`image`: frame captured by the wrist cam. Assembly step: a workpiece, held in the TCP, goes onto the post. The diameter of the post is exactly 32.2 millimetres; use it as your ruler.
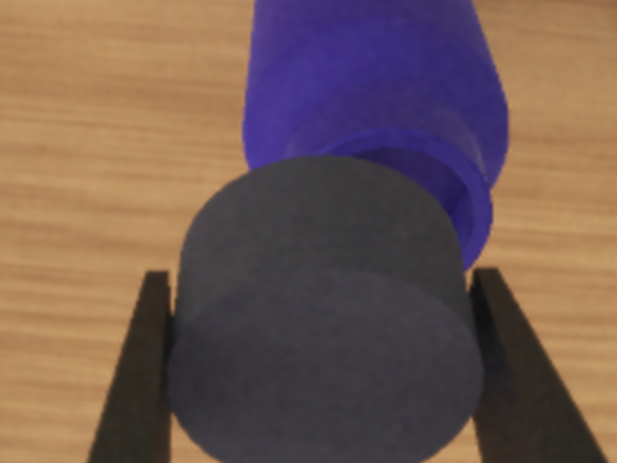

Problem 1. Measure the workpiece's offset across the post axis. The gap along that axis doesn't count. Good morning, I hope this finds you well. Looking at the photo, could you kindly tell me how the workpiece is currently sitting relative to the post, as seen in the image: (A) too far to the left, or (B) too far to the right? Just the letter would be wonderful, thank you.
A
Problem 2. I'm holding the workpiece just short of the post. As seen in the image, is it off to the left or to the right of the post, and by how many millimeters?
To the left, 9.7 mm
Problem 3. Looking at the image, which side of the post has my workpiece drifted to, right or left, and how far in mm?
Left, 9.7 mm
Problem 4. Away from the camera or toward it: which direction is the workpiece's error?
Toward the camera.
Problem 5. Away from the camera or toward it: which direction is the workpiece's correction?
Away from the camera.
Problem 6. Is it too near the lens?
Yes
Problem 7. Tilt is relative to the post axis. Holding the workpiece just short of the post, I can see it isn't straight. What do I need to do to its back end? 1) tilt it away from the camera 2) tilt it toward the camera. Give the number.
2
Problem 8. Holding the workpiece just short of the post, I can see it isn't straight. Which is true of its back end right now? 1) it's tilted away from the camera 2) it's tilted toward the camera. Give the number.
1
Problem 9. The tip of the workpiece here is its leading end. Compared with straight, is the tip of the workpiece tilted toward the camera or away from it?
The tip is tilted 3° toward the camera.
